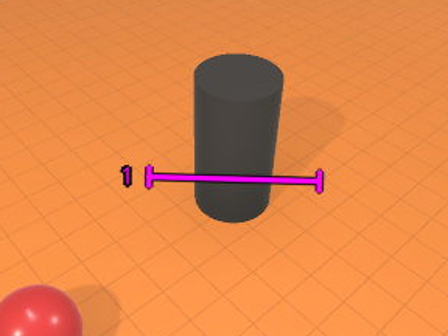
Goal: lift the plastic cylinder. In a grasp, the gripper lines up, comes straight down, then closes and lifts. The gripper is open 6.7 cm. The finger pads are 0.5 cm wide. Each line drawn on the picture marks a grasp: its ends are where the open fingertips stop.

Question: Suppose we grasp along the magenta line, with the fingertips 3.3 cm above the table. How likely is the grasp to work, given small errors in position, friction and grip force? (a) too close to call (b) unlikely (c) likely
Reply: b
